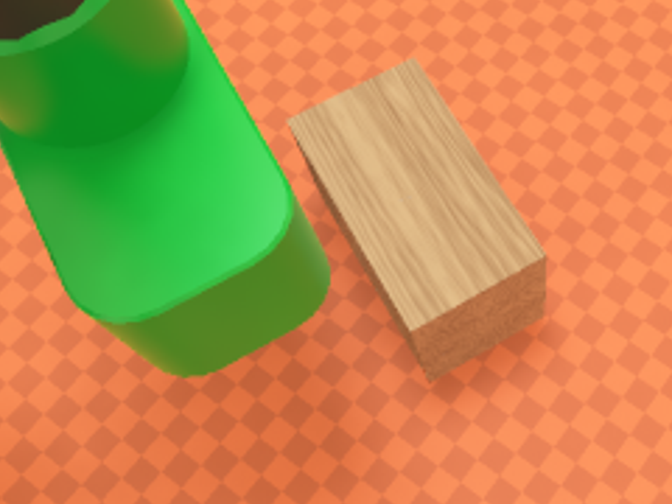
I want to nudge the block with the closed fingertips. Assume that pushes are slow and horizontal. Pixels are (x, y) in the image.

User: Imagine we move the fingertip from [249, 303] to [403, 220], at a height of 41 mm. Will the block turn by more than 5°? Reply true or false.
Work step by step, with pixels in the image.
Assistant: In the image, it goes mostly right.
The center of mass is at [422, 223]. Projected to the push's height, it's at [418, 210].
The push's line passes through the center of mass.
Pushing right, through the center of mass, slides it with almost no turn.
Answer: false
